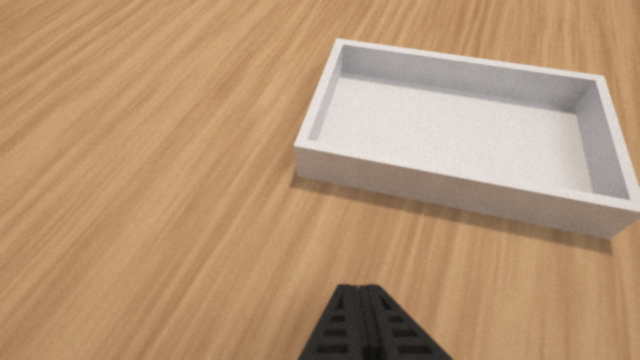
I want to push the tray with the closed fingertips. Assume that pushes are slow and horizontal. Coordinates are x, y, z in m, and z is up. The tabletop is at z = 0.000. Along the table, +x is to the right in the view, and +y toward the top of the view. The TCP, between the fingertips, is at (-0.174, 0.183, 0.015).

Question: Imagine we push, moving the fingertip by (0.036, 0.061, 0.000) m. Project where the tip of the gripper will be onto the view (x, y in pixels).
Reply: (440, 141)

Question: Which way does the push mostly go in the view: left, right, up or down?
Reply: up

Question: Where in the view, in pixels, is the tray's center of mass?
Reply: (451, 130)

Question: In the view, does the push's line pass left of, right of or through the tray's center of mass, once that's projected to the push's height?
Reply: Through it

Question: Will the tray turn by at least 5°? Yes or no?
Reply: No
